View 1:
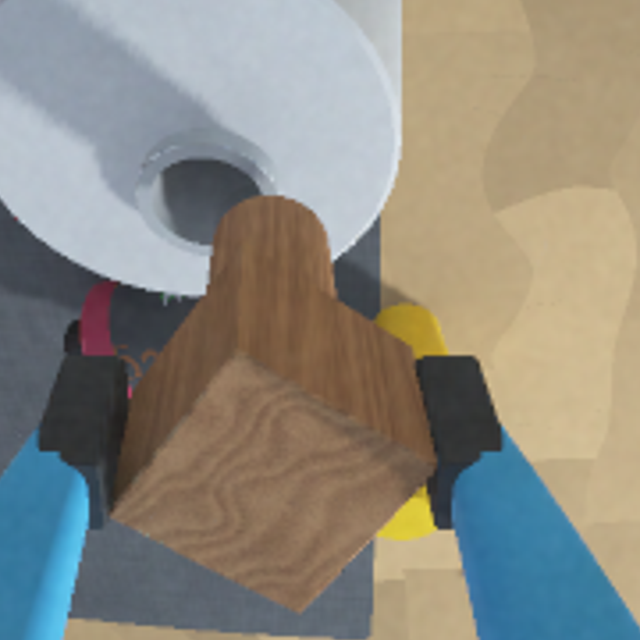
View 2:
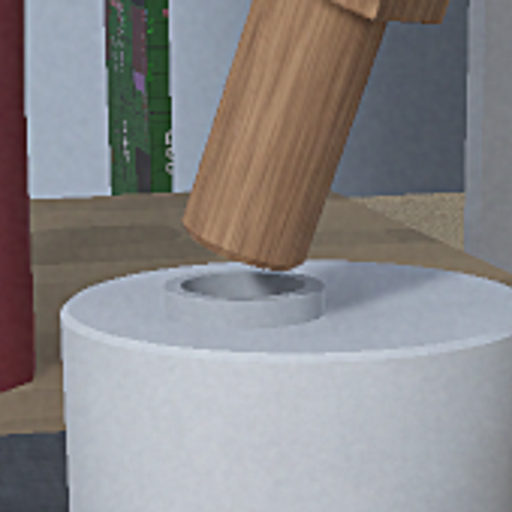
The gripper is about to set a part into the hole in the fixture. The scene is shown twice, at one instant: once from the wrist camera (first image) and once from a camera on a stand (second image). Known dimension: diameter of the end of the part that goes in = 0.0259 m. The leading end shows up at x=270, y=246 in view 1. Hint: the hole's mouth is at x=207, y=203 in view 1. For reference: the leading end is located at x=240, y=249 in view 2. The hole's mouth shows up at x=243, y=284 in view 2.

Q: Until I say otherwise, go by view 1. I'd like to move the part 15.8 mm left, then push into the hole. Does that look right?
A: No. Swing the part's back end 3 deg left and 19 deg farther from the camera, pivoting on its leading end. Then make that move, and guide it straight in.
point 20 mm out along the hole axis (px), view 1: x=193, y=263
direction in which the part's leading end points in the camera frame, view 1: [0.00, -0.39, 0.92]
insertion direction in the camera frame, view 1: [0.10, -0.66, 0.75]
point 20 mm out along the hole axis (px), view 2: x=241, y=187
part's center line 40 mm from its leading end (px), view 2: x=305, y=55
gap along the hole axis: 10.1 mm
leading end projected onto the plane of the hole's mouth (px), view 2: x=241, y=299
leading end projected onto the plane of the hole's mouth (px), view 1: x=275, y=216

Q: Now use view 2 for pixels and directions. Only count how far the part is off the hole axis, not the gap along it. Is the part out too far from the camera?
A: No

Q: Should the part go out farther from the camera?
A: Yes
